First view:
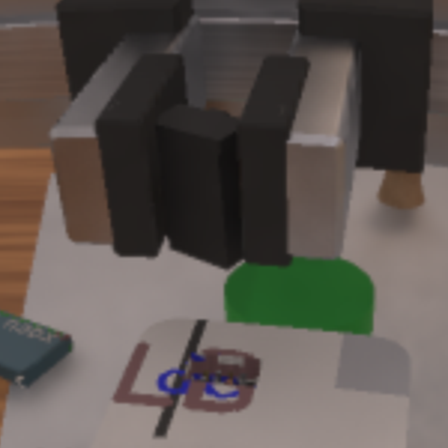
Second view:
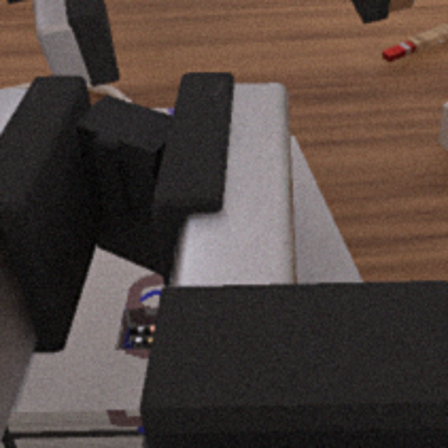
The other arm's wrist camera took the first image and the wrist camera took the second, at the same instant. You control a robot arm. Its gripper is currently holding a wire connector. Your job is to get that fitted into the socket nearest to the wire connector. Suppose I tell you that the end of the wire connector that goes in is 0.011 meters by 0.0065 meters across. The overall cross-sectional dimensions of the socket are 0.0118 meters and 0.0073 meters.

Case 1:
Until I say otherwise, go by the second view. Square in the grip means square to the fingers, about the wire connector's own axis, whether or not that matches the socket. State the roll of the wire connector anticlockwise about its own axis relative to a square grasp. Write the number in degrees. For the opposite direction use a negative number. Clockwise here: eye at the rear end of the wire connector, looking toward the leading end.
-28

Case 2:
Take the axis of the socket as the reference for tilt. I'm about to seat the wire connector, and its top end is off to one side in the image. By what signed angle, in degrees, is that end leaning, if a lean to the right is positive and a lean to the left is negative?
2°

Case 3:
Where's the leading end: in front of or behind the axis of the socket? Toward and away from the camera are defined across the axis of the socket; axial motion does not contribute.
In front

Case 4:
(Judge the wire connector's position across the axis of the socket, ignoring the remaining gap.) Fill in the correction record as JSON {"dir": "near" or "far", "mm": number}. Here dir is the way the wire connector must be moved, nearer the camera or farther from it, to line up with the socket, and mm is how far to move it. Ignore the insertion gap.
{"dir": "far", "mm": 2}

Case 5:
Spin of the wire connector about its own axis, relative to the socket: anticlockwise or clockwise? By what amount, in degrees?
28 degrees clockwise

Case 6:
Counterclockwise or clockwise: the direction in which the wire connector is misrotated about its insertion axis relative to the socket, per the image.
clockwise

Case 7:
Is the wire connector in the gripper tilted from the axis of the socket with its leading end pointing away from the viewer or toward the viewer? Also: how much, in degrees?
2 degrees toward
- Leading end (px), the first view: (212, 251)
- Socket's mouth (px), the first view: (223, 369)
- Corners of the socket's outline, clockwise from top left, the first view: (191, 352), (263, 358), (256, 387), (181, 379)
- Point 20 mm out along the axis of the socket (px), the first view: (217, 259)
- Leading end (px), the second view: (145, 247)
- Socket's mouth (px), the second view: (157, 327)
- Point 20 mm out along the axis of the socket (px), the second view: (139, 238)
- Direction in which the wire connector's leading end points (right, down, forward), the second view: [-0.01, 0.86, 0.51]
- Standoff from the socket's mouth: 20 mm
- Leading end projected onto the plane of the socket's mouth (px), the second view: (163, 338)
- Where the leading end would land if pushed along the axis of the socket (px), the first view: (218, 361)

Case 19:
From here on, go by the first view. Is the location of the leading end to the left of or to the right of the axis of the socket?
Left
